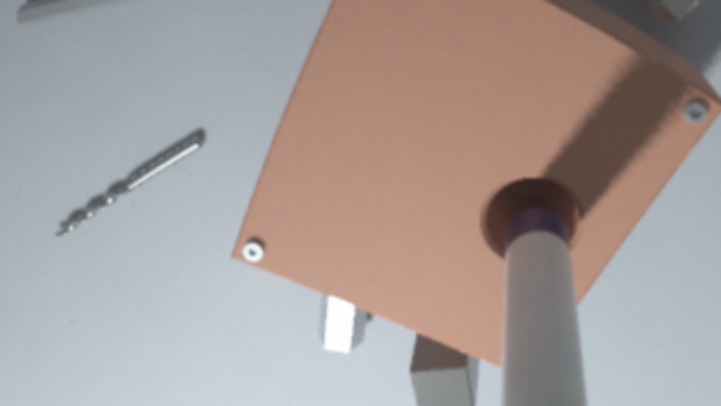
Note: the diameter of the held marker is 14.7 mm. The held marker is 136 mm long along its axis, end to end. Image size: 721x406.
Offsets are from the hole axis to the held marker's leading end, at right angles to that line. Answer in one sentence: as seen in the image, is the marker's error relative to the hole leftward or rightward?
Its error is rightward.
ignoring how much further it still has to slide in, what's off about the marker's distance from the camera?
it's too far
